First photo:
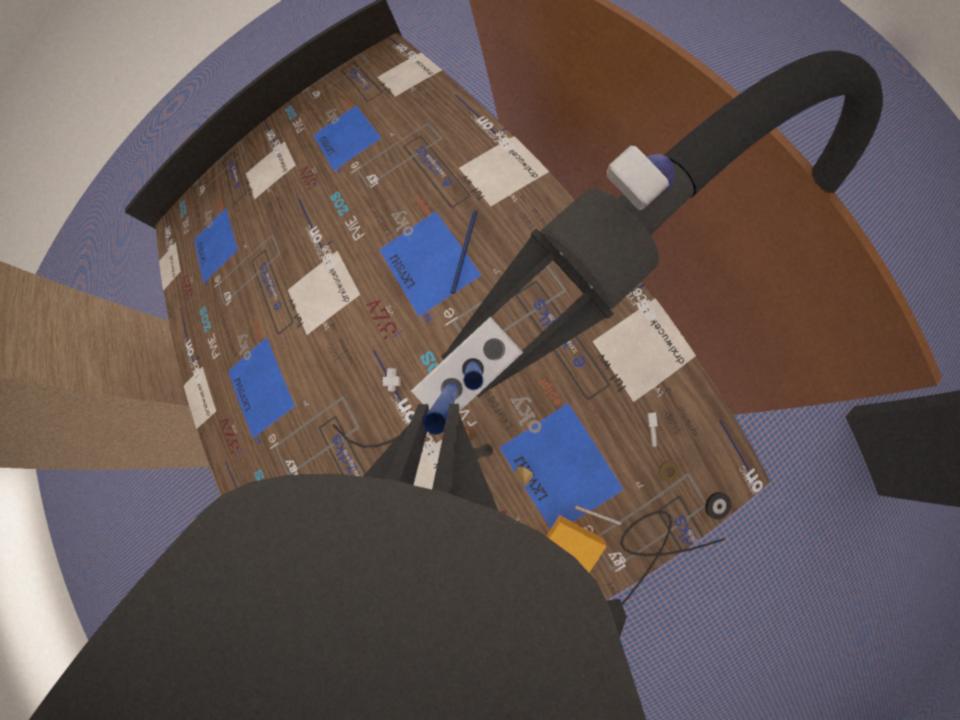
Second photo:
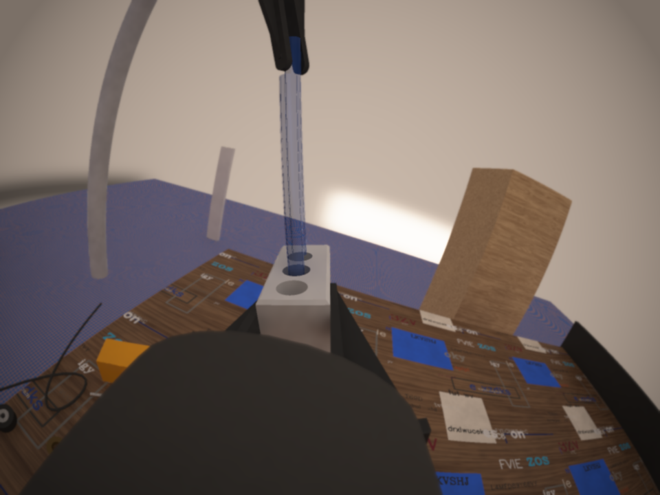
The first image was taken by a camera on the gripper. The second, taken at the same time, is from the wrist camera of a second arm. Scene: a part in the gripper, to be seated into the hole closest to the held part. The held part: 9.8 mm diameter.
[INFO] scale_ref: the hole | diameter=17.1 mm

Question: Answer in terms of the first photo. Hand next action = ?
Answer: It's lined up and straight, so slide it straight in.
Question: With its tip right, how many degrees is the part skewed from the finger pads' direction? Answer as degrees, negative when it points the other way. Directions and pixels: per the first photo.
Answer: -1.3
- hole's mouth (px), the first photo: (451, 388)
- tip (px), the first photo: (451, 389)
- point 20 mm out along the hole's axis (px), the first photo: (450, 391)
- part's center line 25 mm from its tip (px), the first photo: (450, 392)
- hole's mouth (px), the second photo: (299, 256)
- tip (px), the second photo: (299, 253)
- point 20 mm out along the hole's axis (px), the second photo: (298, 227)
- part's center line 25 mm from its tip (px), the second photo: (297, 217)
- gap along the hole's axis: 1.9 mm
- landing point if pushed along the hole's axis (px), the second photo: (299, 256)
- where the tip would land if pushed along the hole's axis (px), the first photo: (451, 389)
